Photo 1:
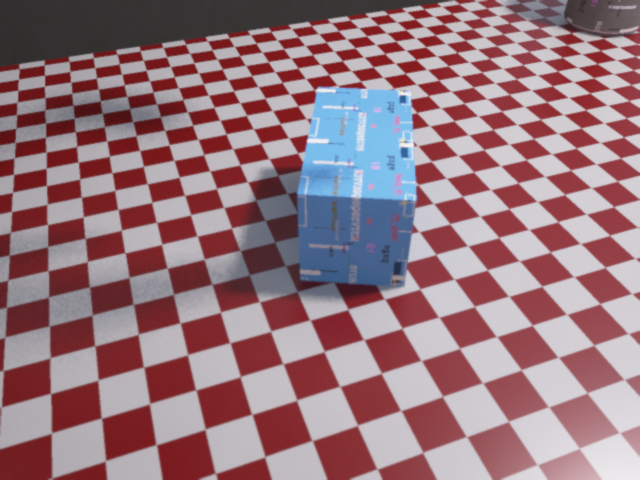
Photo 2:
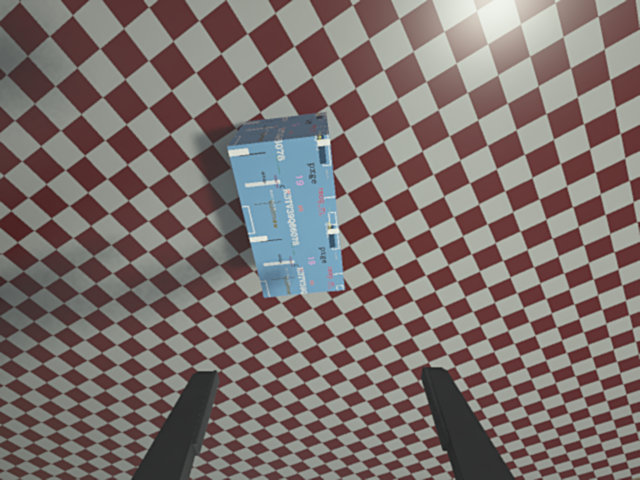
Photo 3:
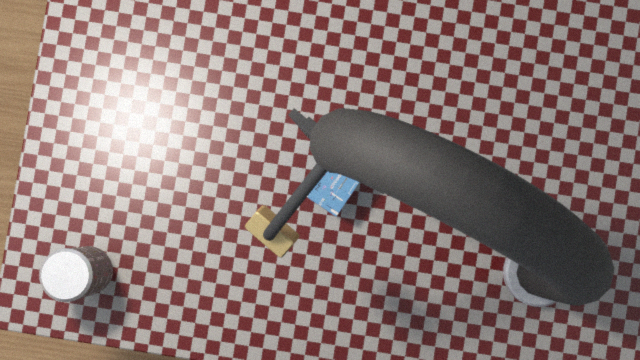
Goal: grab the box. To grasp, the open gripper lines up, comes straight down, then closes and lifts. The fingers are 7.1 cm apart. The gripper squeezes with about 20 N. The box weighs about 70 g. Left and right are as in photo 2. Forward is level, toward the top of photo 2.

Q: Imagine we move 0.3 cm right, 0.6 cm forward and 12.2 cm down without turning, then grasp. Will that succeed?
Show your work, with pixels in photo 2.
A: Open fingertips: [266, 208] and [378, 206]
Their height above the table: 3.1 cm
Way in: a finger hits the box at [259, 230].
Answer: No
